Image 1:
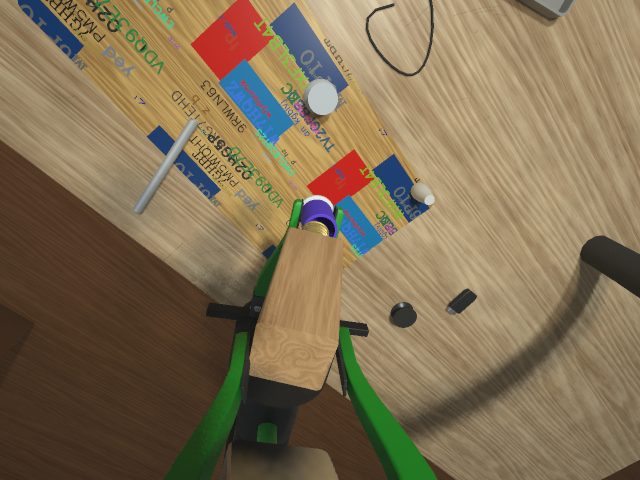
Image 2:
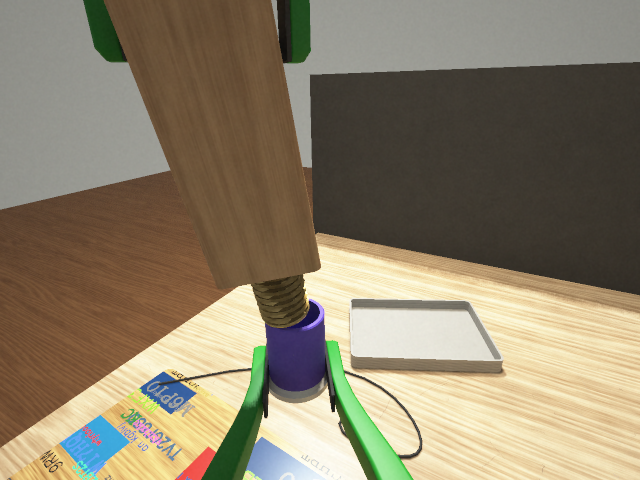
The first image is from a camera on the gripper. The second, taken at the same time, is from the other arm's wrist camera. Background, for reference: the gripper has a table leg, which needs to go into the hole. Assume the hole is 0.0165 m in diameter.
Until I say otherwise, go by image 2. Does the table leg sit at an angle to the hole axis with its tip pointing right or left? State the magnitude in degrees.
Right, 8.8°
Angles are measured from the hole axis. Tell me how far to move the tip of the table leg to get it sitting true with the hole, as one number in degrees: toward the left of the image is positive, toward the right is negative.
8.8°
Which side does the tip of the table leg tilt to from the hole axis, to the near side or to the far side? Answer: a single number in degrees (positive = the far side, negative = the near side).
7.4
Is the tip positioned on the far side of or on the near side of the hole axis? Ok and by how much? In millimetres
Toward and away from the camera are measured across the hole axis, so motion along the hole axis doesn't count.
Near side, 1.1 mm
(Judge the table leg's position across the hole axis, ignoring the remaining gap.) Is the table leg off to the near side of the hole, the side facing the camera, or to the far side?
near
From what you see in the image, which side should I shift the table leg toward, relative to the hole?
The right
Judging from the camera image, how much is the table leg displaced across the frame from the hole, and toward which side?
2.7 mm toward the left
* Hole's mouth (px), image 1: (320,230)
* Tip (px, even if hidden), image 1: (315,233)
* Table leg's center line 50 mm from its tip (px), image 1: (303,292)
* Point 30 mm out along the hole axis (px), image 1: (325,257)
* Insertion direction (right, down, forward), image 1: [-0.09, -0.44, 0.90]
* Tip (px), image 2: (285,311)
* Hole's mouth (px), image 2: (294,312)
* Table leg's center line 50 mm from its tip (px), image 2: (244,161)
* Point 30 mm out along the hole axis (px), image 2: (289,226)
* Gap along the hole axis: 1.6 mm
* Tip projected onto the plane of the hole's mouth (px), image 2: (286,315)
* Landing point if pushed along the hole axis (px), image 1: (314,231)
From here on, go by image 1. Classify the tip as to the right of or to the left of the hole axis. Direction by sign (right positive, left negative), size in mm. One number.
-2.9
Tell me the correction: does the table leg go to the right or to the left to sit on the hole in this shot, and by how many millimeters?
To the right, 2.9 millimeters
